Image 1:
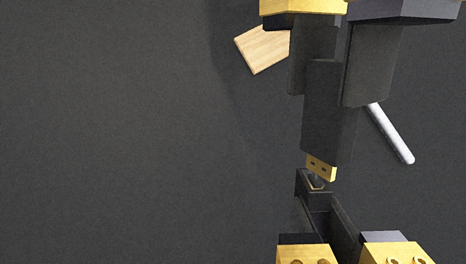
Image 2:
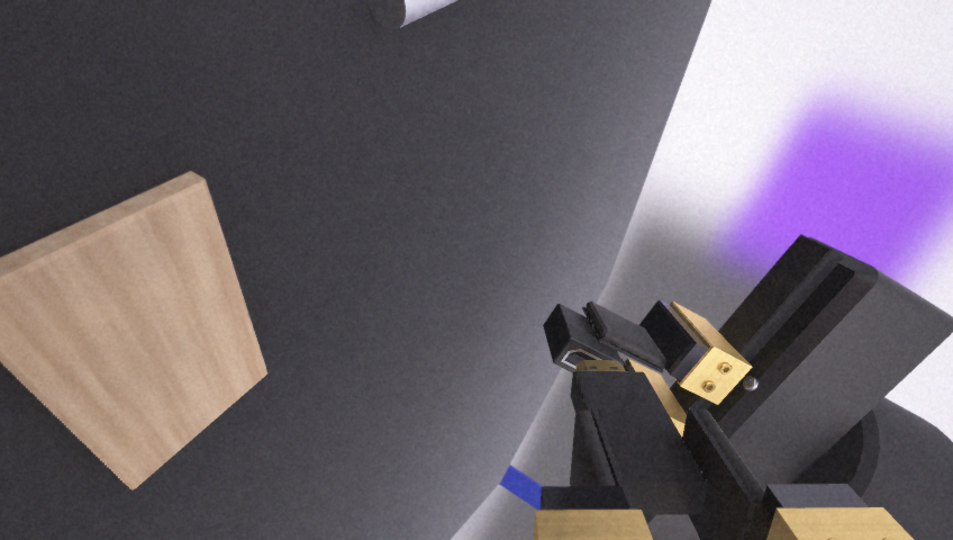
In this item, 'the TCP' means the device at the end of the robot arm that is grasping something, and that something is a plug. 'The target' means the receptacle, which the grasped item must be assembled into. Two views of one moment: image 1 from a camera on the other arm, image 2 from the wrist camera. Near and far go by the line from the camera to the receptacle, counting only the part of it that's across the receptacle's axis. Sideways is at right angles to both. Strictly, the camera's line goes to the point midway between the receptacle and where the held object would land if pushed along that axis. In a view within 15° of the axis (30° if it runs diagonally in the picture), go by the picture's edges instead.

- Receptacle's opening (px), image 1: (313, 178)
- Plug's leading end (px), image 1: (320, 173)
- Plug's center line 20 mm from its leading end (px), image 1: (326, 131)
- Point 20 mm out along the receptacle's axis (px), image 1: (318, 138)
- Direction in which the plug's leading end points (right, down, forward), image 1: [0.02, 0.93, 0.37]
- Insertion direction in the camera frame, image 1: [0.02, 0.93, 0.37]
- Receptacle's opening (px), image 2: (588, 364)
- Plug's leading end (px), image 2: (598, 366)
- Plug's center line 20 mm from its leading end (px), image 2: (617, 409)
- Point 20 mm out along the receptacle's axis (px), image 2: (605, 405)
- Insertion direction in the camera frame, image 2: [0.00, -0.38, 0.93]
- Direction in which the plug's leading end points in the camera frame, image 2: [-0.01, -0.38, 0.93]
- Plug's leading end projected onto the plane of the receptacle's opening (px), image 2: (596, 359)
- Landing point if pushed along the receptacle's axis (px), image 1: (319, 180)
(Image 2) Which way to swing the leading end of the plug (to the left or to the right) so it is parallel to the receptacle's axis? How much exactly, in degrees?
0.2° right
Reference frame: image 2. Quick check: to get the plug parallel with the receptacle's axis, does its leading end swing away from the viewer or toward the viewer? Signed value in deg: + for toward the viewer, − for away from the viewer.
-0.2
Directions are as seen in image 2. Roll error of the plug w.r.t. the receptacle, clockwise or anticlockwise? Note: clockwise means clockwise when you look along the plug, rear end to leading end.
Anticlockwise
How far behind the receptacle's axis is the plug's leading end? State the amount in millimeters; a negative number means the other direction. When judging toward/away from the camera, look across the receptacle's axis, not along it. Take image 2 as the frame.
-1
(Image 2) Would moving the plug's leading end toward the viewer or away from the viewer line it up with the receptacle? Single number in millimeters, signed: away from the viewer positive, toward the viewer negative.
+1
